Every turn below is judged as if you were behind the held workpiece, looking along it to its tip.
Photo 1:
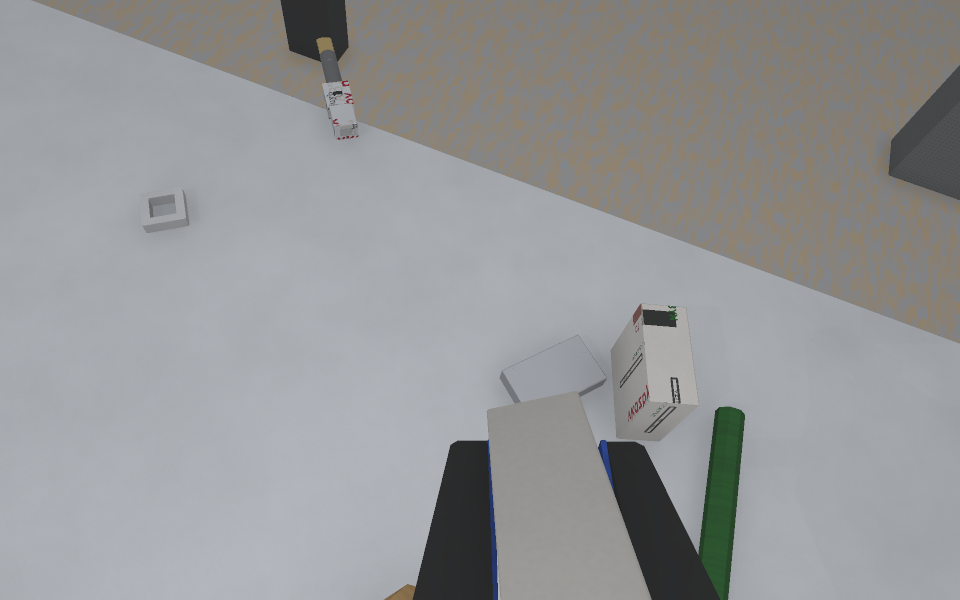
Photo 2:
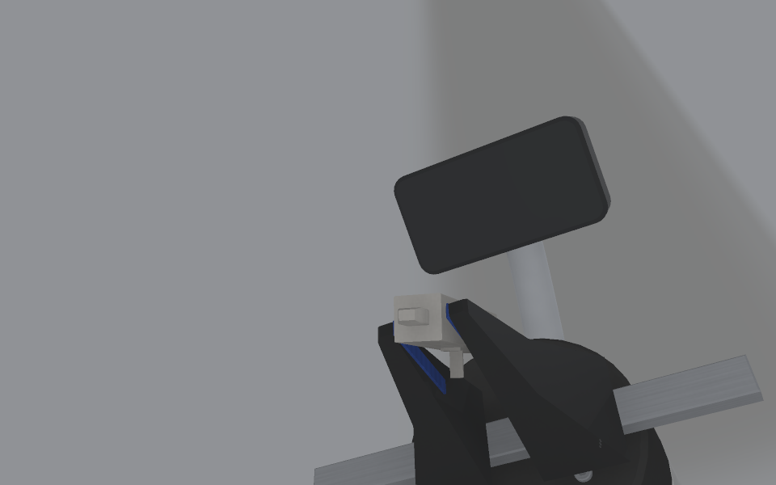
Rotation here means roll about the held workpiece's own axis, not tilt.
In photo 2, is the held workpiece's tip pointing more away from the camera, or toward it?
Toward

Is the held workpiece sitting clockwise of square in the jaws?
No

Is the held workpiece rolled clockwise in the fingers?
No

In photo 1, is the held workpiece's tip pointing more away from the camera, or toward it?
Away
